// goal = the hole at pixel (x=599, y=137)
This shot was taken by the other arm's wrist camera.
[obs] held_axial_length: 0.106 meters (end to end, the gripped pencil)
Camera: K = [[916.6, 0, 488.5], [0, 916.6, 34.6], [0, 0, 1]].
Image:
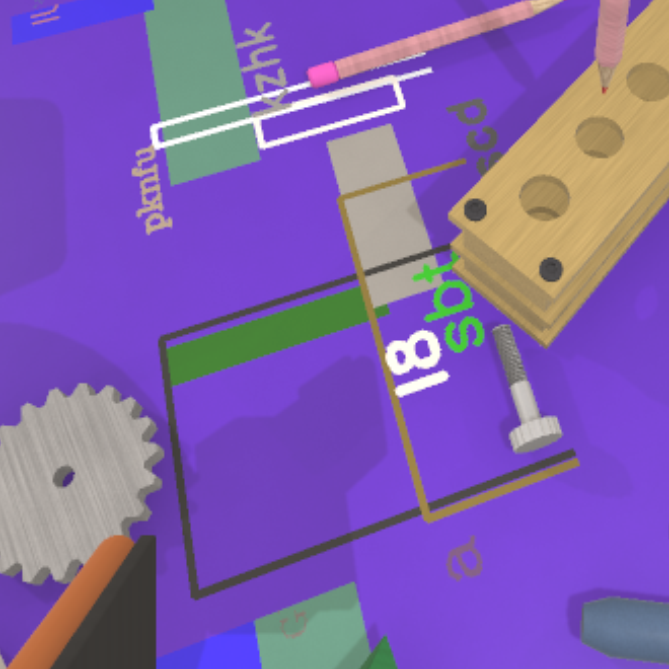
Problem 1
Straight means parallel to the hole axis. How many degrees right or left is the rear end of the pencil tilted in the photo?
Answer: 2° left.
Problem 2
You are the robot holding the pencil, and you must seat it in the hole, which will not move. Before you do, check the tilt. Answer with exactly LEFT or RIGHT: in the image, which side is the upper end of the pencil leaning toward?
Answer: LEFT
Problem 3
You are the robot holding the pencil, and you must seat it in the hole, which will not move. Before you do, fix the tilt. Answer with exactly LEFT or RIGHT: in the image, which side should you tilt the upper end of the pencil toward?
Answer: RIGHT
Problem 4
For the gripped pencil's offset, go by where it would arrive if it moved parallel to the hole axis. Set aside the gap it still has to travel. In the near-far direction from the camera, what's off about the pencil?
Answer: It's too far from the camera.
